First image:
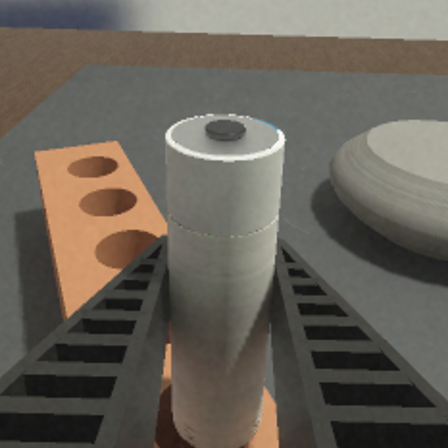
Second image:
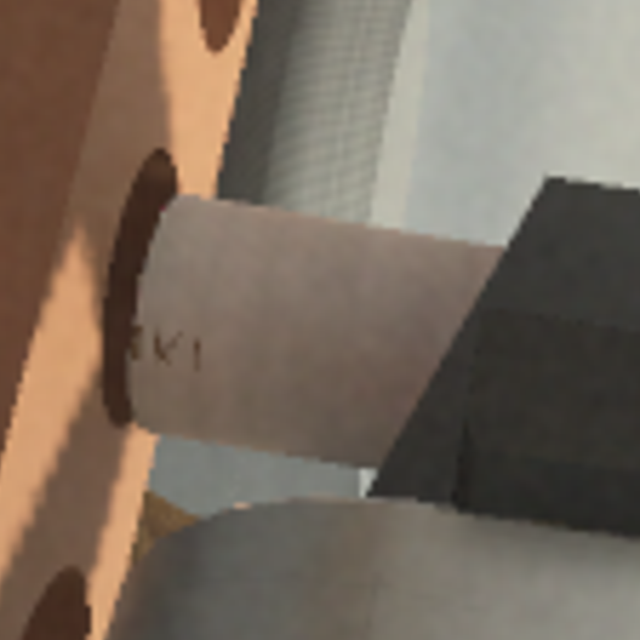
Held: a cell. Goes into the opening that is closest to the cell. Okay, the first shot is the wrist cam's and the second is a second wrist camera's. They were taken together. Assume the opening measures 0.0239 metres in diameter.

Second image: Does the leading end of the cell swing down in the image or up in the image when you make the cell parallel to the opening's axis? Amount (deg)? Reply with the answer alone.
0°

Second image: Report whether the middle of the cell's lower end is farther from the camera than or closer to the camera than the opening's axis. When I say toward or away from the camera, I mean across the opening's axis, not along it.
farther

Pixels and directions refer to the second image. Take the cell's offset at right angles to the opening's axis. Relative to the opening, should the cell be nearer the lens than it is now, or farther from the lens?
Nearer
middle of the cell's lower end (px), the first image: (217, 410)
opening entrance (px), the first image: (202, 416)
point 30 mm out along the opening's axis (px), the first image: (202, 317)
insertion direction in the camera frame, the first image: [-0.03, 0.91, 0.41]
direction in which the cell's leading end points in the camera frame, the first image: [-0.03, 0.91, 0.41]
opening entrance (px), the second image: (143, 289)
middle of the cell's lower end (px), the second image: (161, 312)
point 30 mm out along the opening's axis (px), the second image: (492, 348)
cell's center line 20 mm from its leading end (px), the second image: (388, 350)
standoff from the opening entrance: 1 mm
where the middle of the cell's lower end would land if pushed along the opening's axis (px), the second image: (149, 310)
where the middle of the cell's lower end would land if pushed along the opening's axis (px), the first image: (217, 413)
